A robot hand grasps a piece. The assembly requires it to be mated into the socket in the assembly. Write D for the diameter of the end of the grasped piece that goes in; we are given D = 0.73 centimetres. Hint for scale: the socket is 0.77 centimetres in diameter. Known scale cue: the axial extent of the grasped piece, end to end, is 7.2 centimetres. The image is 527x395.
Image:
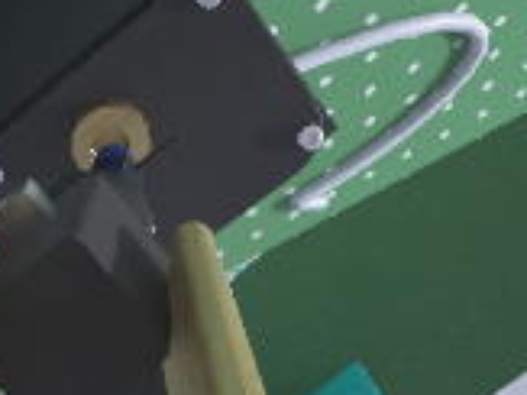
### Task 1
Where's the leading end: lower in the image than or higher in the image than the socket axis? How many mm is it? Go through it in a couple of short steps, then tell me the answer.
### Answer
Leading end at (114, 162), socket at (111, 146)
Gap along the axis ≈ 25.7 mm
Pushed straight in, it lands at (112, 129)
Its miss has a component of 17.0 px toward the top of the picture
Scale that way ≈ 4.77 px/mm
Offset = 17.0 / 4.77 = 3.6 mm
Final answer: Higher, 3.6 mm

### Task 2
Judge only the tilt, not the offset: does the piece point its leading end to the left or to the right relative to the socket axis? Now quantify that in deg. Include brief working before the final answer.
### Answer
Leading end at (114, 162)
50 mm back along its center line: (82, 265)
If it were straight, that would be at (121, 267)
The difference has a component of 38.3 px to the left
At about 7.74 px/mm, that's 38.3 / 7.74 = 4.9 mm
Its rear end leans asin(4.9 / 50) = 6° that way, so its leading end points to the right
Final answer: Right, 6 deg

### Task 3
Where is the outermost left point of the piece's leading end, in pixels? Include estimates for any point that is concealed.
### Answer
(94, 162)

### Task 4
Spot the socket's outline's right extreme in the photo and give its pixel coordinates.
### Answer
(129, 145)

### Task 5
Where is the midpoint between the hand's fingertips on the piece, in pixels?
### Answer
(71, 278)

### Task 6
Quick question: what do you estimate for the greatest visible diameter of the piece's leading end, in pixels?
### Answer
40 px

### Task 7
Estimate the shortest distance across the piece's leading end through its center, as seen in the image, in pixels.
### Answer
39 px

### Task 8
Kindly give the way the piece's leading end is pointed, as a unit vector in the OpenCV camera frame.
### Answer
[0.08, -0.43, 0.90]
